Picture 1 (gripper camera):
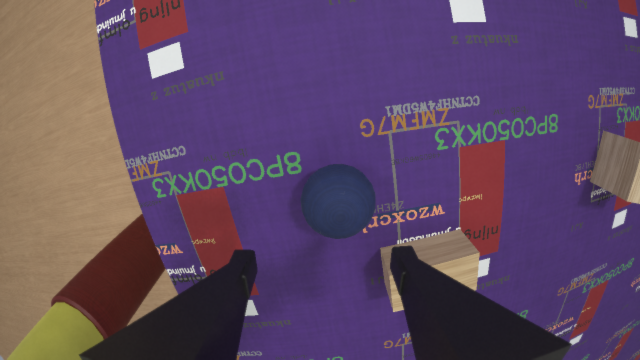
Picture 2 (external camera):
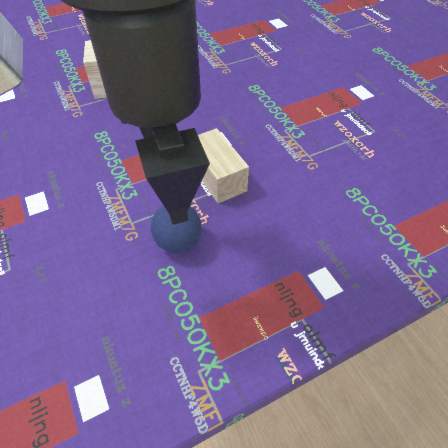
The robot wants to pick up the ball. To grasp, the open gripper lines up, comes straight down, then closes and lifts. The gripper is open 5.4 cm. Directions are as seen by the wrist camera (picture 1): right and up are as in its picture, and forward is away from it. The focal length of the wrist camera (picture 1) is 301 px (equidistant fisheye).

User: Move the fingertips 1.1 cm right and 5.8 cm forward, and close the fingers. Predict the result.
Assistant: It slips out as the fingers close.

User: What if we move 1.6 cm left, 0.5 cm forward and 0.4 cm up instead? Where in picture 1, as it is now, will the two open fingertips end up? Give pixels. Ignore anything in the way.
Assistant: (222, 248) and (350, 247)

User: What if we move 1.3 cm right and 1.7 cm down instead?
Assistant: (289, 301) and (418, 295)
